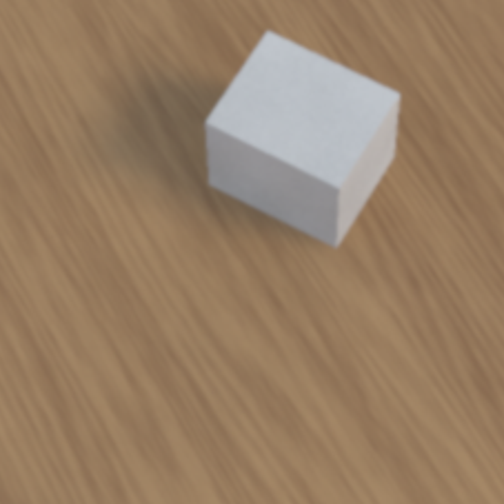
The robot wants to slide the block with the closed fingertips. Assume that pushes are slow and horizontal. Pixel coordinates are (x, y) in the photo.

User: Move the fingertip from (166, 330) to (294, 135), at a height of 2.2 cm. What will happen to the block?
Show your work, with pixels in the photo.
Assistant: In the photo, it goes mostly up.
The center of mass is at (302, 140). Projected to the push's height, it's at (302, 120).
The push's line passes through the center of mass.
Pushing up, through the center of mass, slides it with almost no turn.
Answer: It slides along with almost no turn.
